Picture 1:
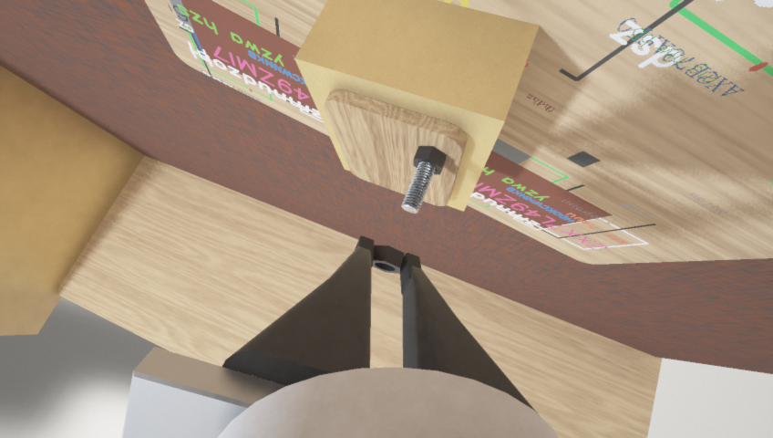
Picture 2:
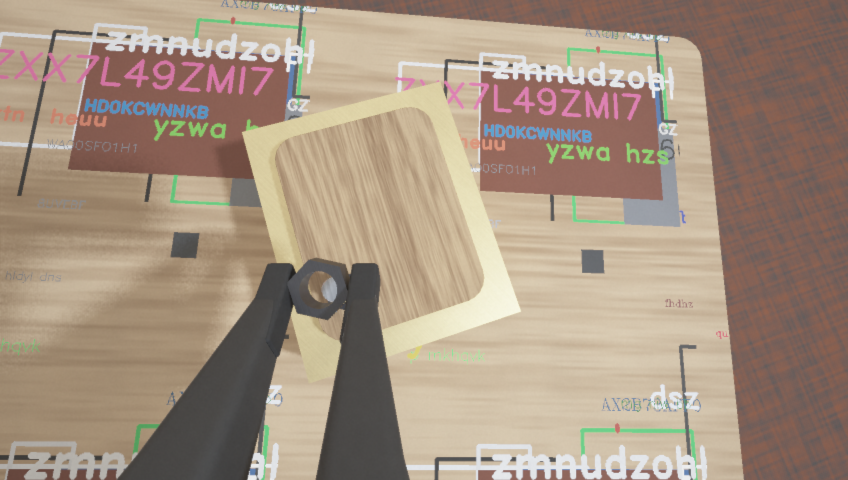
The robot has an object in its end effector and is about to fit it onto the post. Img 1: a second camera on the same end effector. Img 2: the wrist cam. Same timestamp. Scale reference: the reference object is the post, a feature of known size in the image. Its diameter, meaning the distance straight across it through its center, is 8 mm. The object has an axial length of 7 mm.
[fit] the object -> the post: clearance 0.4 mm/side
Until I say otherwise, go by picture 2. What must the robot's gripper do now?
Swing the object's rear end 4 degrees right and 11 degrees toward the top of the picture, pivoting on its leading end. Move the object 1 mm left. Then push it straight on.
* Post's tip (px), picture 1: (409, 209)
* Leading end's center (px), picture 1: (389, 251)
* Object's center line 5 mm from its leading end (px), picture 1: (386, 262)
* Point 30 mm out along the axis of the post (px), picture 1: (382, 275)
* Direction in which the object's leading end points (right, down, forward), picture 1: [0.27, -0.87, 0.41]
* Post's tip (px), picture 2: (334, 289)
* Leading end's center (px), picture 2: (325, 285)
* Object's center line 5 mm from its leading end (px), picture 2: (320, 288)
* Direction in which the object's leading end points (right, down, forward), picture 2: [0.00, -0.03, 1.00]
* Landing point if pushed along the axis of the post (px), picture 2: (338, 288)
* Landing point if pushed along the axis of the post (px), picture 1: (407, 208)
